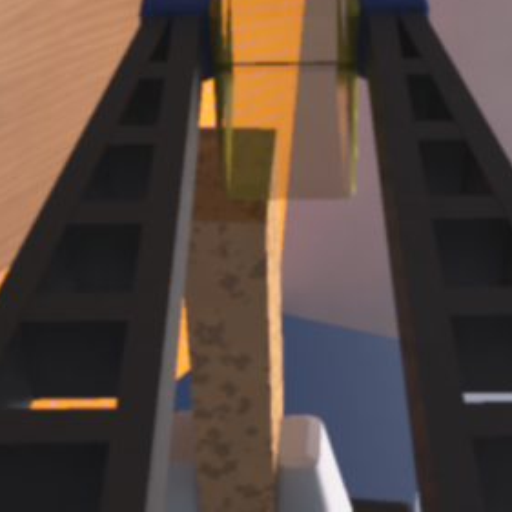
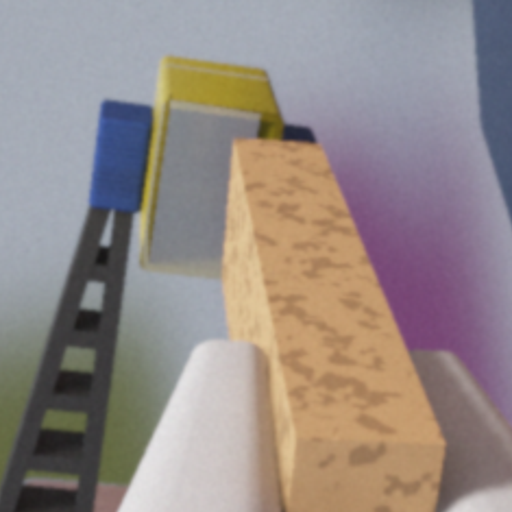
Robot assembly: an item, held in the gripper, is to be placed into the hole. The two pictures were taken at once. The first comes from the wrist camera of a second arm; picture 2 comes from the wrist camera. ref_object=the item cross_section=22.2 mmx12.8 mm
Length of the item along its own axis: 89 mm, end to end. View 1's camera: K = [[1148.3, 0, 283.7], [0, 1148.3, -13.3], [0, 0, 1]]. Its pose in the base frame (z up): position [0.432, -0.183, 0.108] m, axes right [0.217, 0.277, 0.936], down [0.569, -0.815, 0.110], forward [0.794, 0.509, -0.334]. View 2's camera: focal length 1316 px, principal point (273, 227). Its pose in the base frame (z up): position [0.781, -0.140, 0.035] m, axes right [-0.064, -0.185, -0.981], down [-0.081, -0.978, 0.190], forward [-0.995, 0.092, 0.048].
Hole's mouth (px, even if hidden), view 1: (286, 136)
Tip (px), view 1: (229, 172)
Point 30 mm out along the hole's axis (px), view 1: (288, 284)
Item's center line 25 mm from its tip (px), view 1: (235, 291)
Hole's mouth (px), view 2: (210, 193)
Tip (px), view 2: (270, 211)
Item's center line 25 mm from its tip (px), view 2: (286, 275)
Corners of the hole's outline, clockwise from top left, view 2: (170, 108), (275, 122), (249, 275), (148, 263)
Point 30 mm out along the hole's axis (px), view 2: (220, 266)
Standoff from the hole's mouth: 7.3 mm
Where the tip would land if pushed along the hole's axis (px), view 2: (266, 196)
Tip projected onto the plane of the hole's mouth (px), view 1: (227, 133)
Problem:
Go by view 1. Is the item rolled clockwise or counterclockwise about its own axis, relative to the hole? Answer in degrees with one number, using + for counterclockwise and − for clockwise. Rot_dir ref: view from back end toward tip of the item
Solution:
4
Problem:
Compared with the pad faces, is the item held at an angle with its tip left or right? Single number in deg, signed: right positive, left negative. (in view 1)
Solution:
0
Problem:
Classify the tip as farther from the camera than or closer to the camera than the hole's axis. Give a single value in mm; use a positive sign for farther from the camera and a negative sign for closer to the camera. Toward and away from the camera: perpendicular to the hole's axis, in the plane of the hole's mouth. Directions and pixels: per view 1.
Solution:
1.1
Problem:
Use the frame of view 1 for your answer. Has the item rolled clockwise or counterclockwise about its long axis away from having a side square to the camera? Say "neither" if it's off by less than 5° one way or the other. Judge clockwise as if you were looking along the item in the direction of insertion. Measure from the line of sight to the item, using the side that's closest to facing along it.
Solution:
Counterclockwise
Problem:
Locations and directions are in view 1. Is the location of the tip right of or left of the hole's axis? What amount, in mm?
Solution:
8.6 mm left
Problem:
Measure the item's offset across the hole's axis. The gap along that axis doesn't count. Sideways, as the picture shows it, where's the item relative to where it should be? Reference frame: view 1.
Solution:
Too far left
